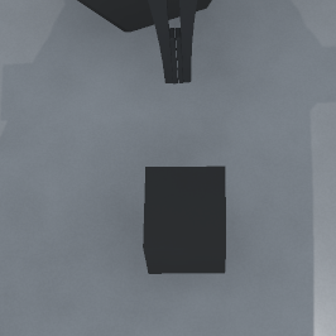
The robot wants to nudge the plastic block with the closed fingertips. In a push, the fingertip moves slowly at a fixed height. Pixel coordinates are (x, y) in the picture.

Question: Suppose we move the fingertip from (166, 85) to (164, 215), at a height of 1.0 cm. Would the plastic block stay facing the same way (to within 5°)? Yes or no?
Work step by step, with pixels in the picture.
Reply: In the picture, it goes mostly down.
The center of mass is at (186, 221).
The push's line passes left of the center of mass.
Pushing down, left of the center of mass, turns it counterclockwise.
Answer: No
